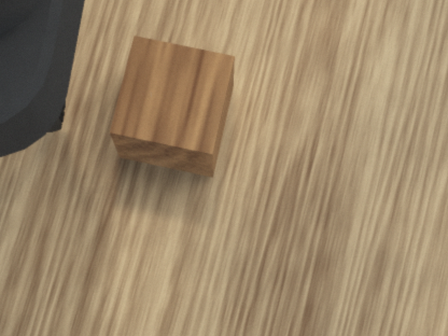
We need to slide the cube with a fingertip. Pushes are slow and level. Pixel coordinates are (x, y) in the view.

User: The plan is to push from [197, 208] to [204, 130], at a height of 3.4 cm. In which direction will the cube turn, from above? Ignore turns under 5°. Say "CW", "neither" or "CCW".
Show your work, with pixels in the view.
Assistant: In the view, it goes mostly up.
The center of mass is at [174, 108]. Projected to the push's height, it's at [173, 97].
The push's line passes right of the center of mass.
Pushing up, right of the center of mass, turns it counterclockwise.
Answer: CCW
